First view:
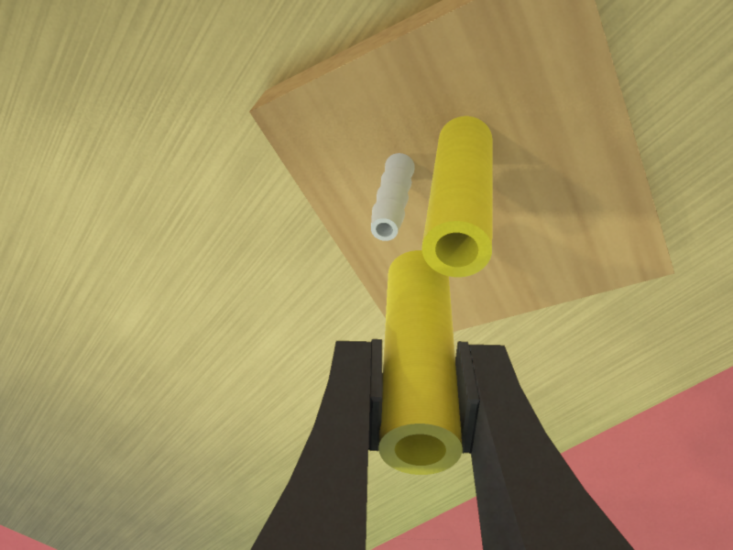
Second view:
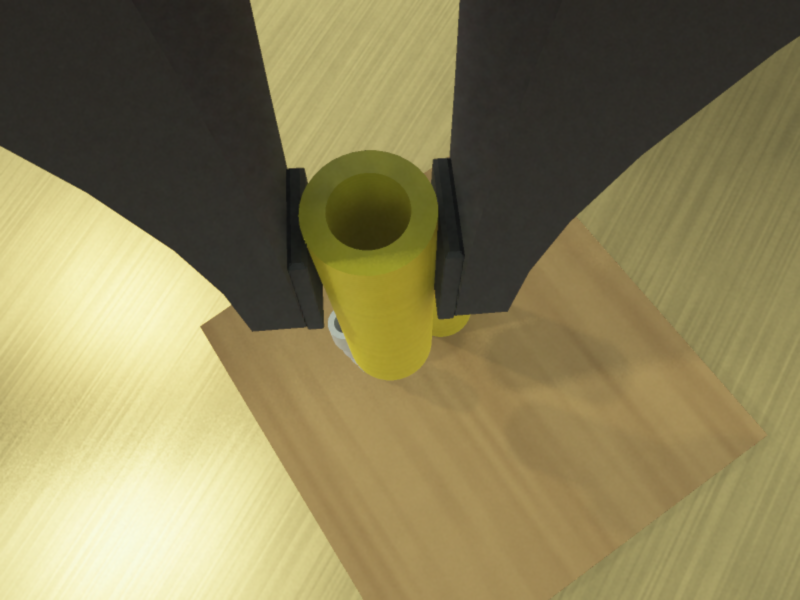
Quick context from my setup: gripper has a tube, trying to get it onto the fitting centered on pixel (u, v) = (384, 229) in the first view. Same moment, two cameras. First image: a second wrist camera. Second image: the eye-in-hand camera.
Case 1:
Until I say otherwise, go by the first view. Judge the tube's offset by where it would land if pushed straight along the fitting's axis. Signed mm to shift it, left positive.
9 mm
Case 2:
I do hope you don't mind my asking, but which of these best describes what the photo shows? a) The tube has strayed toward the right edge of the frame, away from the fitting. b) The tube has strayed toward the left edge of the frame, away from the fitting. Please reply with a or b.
a
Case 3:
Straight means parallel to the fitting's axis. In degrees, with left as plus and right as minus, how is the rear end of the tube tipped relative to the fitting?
-6°
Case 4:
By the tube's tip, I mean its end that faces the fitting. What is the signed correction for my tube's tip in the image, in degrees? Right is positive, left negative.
6°
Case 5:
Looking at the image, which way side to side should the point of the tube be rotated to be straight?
Right
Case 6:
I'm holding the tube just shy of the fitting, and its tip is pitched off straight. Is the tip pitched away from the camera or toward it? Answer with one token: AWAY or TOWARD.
AWAY
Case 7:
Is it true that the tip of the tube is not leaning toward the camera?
Yes
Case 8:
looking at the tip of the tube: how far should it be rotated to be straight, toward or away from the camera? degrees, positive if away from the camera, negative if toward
-2°
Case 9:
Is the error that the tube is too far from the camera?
Yes
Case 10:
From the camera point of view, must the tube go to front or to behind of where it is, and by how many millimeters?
To front, 5 mm
